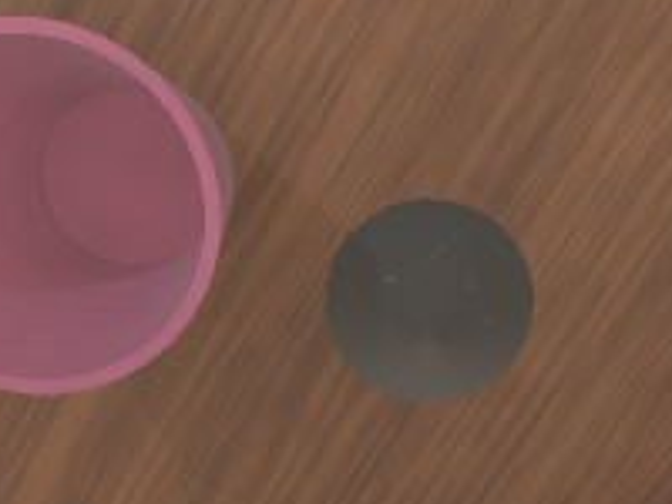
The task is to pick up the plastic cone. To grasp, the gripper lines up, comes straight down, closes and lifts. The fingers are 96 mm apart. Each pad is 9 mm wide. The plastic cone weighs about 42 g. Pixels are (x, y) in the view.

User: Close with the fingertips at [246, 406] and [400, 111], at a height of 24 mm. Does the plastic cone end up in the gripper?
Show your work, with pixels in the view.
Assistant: Way in: clear.
Between the pads: nothing. They close 16 mm to the side of it.
Answer: No.
